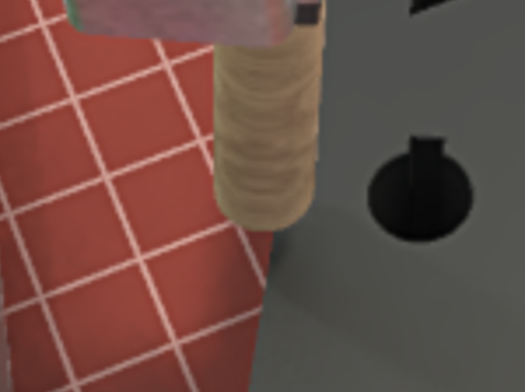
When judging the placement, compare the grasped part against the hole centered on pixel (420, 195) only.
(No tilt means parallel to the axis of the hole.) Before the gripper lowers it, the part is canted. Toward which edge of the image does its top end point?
Right

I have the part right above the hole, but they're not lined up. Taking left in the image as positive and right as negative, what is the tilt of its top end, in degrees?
-4°

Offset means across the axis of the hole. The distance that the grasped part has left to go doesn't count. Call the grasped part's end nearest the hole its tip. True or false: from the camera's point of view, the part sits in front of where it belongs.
True

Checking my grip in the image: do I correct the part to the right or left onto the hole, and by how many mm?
Right, 13.6 mm

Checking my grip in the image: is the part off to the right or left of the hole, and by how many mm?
Left, 13.6 mm
